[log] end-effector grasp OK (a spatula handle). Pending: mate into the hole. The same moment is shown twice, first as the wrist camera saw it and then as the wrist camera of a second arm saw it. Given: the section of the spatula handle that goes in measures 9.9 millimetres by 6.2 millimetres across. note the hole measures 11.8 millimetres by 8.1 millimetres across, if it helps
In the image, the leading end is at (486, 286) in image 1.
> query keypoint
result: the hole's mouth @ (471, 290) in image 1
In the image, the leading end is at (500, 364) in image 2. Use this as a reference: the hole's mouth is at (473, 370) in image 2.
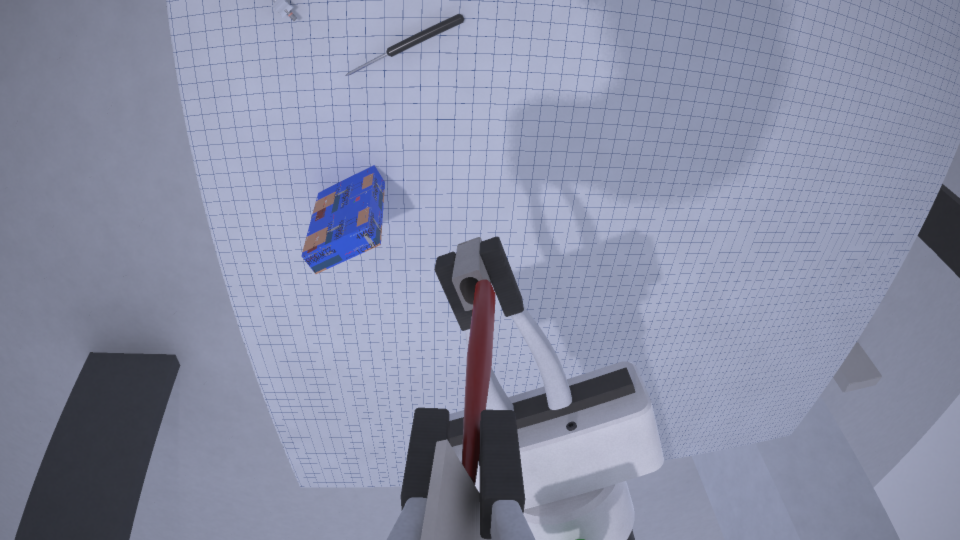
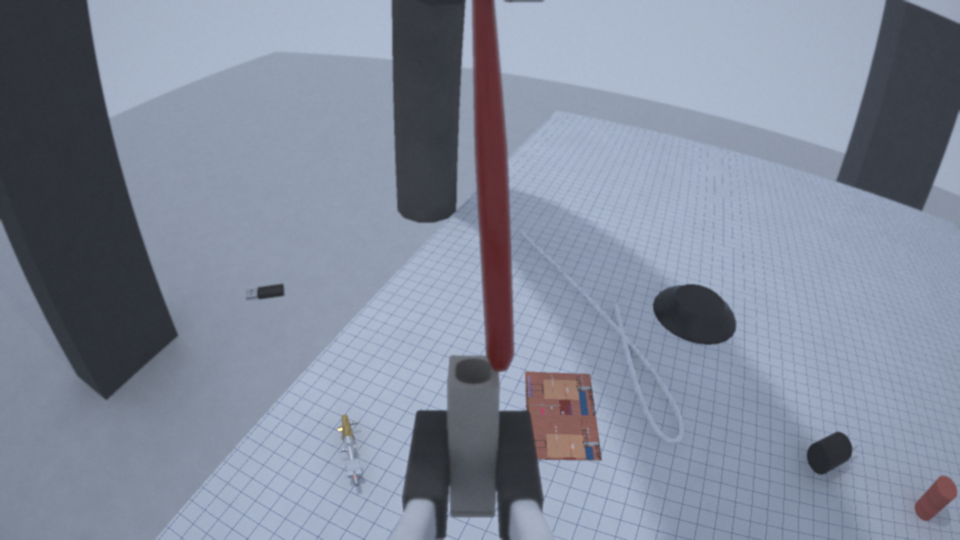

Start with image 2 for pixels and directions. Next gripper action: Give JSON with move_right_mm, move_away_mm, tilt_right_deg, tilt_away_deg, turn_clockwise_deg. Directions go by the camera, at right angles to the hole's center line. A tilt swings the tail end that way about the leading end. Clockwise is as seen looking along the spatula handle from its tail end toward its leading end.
{"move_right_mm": -5.9, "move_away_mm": -0.8, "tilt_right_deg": 4, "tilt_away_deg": 4, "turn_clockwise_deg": 0}
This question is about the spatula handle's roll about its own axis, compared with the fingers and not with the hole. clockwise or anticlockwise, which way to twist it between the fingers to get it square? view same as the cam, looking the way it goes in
clockwise
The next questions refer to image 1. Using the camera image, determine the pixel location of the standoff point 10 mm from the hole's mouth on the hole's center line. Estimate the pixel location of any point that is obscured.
(471, 302)
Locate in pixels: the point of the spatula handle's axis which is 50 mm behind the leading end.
(478, 367)
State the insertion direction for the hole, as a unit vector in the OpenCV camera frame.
[0.01, -0.38, 0.92]
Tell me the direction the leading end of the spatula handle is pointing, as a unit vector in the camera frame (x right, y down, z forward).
[0.05, -0.45, 0.89]
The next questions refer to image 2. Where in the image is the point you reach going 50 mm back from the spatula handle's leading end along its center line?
(490, 134)
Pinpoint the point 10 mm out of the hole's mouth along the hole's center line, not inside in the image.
(473, 330)
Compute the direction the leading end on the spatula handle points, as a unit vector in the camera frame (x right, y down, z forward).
[0.05, 0.93, 0.37]
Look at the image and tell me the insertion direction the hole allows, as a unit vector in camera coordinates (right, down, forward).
[-0.01, 0.95, 0.31]
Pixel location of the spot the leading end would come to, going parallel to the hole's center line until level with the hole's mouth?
(500, 369)
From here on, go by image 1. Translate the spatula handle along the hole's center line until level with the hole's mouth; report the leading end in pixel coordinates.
(486, 284)
